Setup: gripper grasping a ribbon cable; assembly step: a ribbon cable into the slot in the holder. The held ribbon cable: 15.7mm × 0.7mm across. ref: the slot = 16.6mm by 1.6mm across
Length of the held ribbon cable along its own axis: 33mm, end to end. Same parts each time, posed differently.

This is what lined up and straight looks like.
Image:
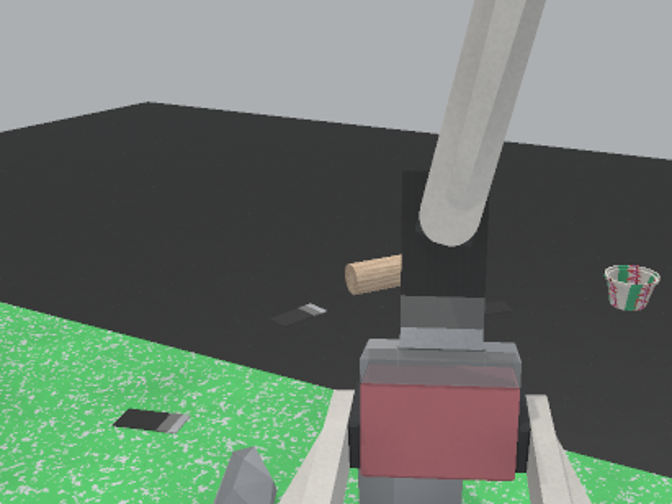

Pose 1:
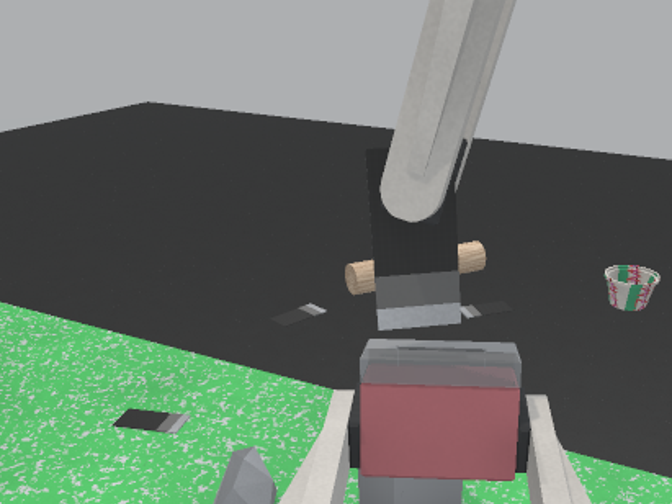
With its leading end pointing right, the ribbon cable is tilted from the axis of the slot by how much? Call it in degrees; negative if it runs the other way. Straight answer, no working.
4

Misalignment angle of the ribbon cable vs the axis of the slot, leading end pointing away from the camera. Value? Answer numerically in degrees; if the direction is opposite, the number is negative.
1

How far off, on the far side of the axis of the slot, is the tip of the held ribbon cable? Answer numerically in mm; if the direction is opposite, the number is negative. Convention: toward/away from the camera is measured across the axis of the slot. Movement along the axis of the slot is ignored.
-0.2

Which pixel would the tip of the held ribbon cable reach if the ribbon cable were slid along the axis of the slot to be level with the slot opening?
[419, 348]

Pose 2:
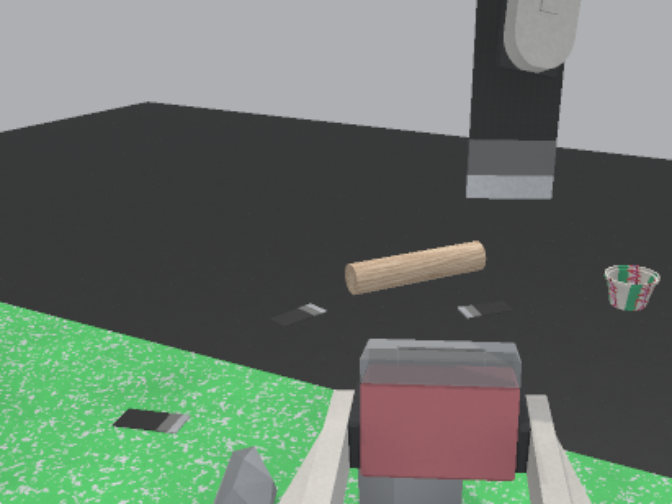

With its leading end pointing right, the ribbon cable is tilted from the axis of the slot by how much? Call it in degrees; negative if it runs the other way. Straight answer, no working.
-1

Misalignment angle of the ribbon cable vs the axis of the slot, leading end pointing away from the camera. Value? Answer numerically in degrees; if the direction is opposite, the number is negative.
7

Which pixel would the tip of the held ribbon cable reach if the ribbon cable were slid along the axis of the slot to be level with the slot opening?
[500, 350]

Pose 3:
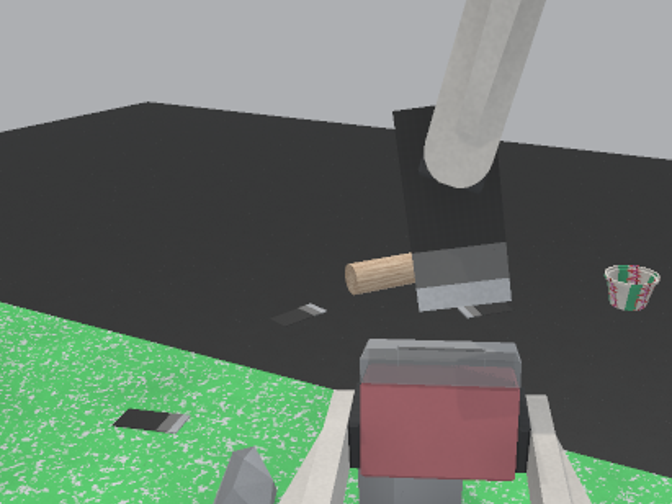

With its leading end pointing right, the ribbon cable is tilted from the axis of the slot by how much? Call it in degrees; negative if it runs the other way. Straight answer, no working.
8

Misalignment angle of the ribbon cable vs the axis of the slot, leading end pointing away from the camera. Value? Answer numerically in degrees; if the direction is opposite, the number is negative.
3

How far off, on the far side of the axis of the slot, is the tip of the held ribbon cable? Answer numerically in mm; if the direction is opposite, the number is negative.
-12.5

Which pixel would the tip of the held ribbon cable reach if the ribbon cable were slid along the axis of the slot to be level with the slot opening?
[462, 367]
